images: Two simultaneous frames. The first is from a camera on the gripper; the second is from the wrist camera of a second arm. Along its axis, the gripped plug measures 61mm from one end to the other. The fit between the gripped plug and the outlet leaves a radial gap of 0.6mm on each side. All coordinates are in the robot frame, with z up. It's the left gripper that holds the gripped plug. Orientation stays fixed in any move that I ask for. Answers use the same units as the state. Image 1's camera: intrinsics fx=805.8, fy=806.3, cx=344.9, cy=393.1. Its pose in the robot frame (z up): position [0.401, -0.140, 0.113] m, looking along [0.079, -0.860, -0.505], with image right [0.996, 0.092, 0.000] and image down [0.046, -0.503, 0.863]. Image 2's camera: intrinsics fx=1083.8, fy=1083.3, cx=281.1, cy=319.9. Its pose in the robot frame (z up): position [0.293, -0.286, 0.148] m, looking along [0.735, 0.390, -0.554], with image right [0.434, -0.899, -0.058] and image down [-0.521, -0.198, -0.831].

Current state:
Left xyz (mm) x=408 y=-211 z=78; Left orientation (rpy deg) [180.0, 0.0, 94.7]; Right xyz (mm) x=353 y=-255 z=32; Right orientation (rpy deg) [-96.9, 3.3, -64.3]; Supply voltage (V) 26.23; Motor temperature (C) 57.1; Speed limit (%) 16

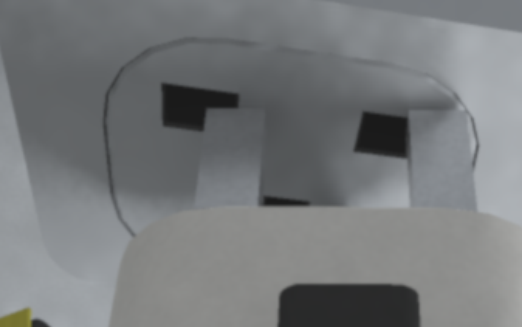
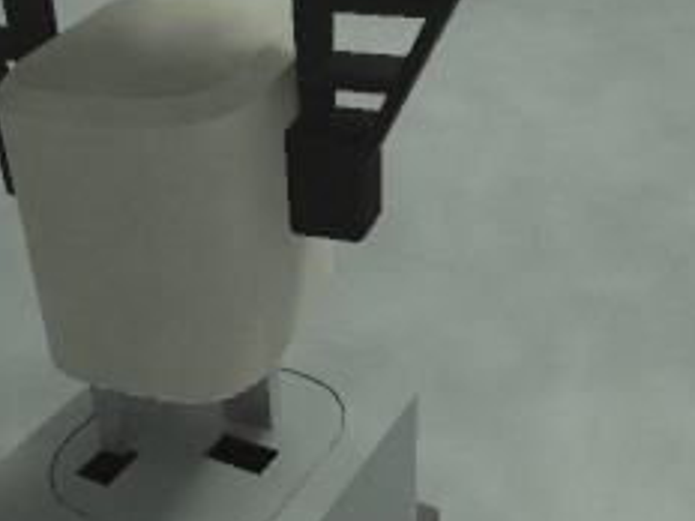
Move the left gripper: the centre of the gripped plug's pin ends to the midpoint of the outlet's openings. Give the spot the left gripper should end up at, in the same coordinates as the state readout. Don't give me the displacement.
x=402 y=-212 z=77
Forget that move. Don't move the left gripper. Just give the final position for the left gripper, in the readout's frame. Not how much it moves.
x=408 y=-211 z=78
